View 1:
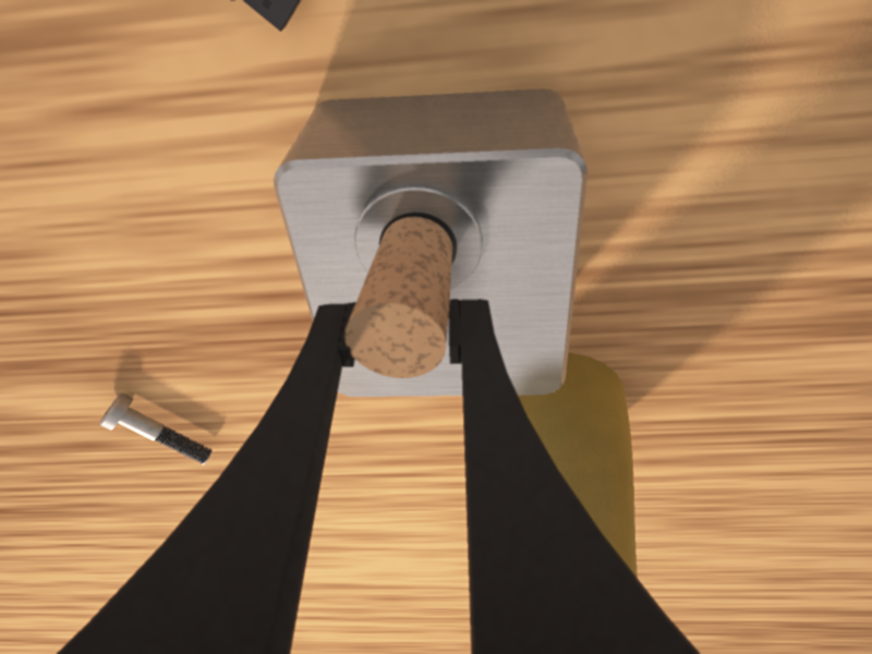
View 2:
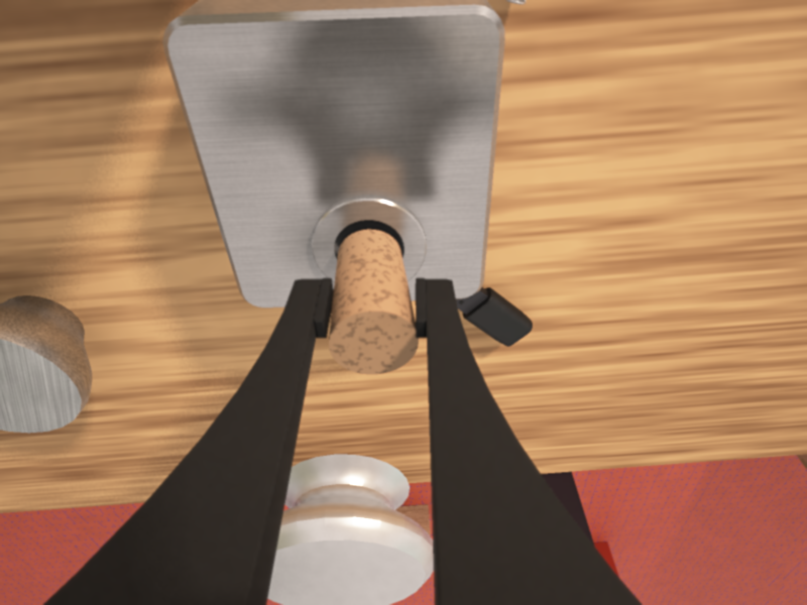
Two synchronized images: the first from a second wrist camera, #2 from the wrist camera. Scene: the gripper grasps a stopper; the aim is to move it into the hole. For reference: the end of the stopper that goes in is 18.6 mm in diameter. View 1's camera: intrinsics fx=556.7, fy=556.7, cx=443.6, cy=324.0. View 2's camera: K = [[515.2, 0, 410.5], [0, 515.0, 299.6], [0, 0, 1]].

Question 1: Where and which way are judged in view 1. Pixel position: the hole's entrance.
(418, 247)

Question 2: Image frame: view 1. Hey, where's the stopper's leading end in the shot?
(417, 248)

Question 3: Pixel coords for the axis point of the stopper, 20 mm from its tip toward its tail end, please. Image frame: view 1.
(405, 300)

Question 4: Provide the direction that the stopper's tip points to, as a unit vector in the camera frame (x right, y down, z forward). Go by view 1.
[0.09, -0.65, 0.75]

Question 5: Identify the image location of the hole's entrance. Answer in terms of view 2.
(369, 250)

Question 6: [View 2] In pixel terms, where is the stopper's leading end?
(369, 256)

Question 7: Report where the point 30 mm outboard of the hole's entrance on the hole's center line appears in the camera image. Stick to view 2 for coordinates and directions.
(367, 326)

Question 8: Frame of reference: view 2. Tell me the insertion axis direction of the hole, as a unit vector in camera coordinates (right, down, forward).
[-0.04, -0.65, 0.76]

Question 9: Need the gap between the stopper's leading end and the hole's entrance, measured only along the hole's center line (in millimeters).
1.8

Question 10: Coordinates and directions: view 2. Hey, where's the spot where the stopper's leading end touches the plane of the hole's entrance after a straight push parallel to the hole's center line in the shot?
(369, 252)

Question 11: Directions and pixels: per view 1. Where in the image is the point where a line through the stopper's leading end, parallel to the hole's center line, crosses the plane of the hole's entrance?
(417, 244)

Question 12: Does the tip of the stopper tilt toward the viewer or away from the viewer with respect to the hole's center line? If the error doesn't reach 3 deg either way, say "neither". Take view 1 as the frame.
neither

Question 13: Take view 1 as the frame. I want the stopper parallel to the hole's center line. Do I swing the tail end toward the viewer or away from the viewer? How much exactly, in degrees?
1 deg toward

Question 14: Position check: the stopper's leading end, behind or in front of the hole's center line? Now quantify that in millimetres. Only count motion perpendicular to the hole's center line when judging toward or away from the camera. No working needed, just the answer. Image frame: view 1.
0.8 mm in front

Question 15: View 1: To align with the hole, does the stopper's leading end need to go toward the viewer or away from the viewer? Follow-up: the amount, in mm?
0.8 mm away
